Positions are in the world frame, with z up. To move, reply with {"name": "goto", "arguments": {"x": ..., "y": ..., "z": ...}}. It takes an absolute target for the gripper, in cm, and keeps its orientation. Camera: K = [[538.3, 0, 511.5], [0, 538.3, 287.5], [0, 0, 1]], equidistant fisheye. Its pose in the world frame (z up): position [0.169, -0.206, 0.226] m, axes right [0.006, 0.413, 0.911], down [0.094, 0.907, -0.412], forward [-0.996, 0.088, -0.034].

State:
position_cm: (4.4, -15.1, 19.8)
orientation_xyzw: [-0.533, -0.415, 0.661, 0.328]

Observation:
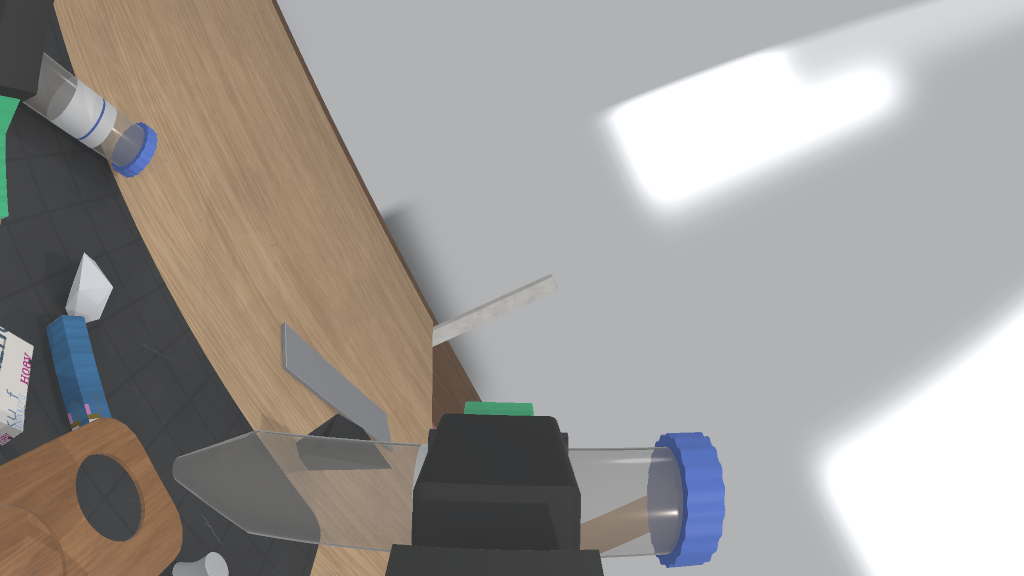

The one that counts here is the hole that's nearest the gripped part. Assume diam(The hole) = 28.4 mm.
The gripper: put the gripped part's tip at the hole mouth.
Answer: {"name": "goto", "arguments": {"x": 4.4, "y": -15.1, "z": 16.4}}
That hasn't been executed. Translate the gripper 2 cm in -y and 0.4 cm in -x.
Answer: {"name": "goto", "arguments": {"x": 4.0, "y": -17.1, "z": 19.8}}
